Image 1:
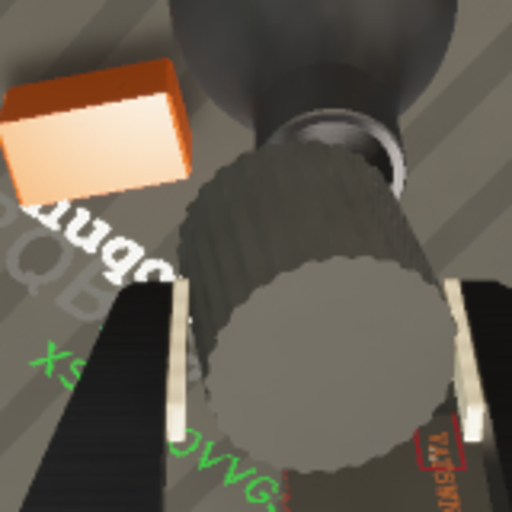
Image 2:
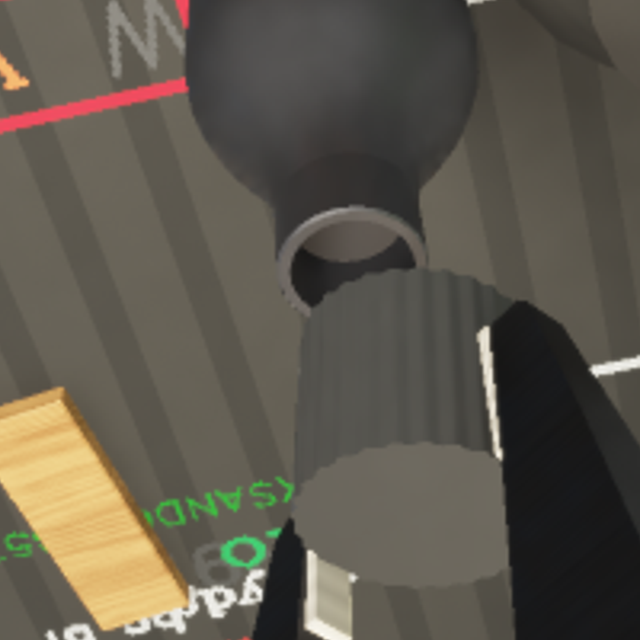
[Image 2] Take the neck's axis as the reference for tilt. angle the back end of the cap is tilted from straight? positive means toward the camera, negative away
-9°
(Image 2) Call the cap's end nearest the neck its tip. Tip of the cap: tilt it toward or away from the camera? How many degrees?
Away, 9°
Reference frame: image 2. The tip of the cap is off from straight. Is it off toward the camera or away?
toward
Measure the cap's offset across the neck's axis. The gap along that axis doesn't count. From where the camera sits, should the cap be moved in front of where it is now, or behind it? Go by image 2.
behind
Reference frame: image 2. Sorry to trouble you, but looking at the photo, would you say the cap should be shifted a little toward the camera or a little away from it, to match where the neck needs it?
away
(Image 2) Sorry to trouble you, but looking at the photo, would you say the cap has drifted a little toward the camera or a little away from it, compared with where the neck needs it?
toward
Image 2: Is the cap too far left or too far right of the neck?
right
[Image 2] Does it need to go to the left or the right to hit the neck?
left
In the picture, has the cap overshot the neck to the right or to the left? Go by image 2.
It has overshot to the right.
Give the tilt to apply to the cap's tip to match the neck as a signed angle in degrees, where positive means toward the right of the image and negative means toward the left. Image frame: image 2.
-6°
